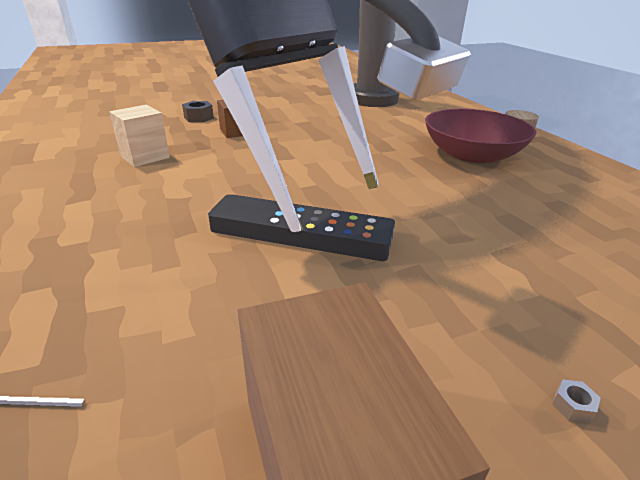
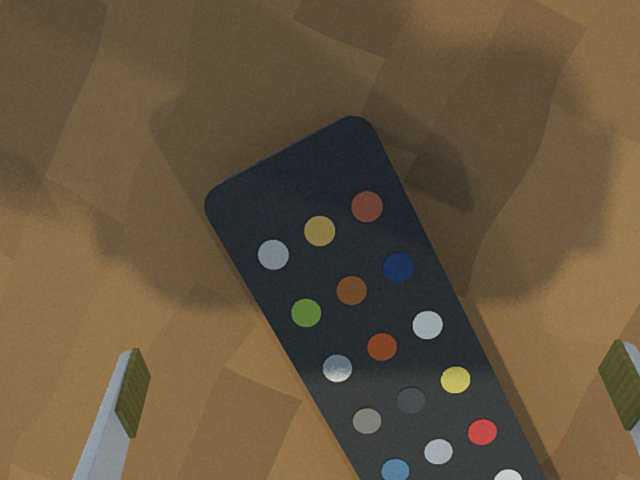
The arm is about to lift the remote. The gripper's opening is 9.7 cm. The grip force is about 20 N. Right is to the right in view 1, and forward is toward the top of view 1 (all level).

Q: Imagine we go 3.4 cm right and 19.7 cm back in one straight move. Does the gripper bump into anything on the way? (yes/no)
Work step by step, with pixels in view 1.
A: Path of the gripper's tip: (339, 207) to (430, 423)
Height above the table: 3.1 cm to 3.1 cm
After 11.2 cm, a finger hits the block at (326, 339).
Answer: yes
